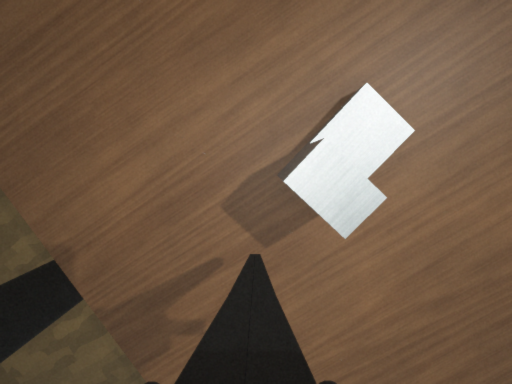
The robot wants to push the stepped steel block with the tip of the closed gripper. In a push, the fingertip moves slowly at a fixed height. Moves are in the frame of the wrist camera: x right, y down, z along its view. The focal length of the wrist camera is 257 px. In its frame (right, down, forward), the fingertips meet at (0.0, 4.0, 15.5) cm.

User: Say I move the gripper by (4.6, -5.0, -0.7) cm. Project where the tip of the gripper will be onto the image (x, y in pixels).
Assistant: (334, 174)

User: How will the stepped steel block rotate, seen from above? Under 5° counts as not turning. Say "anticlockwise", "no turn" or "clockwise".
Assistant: no turn

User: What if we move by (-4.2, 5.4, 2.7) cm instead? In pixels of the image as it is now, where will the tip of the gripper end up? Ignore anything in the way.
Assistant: (195, 323)

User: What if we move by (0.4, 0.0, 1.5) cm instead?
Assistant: (260, 252)

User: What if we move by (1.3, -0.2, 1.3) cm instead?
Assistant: (274, 250)

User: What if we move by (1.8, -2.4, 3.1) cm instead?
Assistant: (280, 214)
